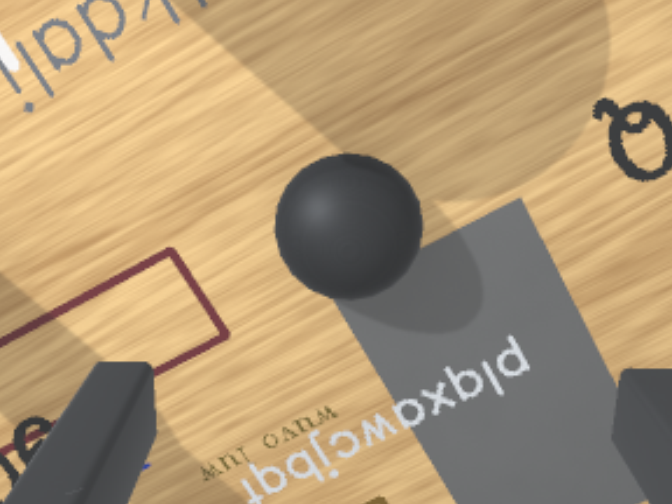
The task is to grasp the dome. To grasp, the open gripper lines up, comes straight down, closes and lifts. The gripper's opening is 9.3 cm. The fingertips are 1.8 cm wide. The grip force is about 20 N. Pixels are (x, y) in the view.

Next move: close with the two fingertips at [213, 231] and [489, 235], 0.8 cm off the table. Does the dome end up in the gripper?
Yes
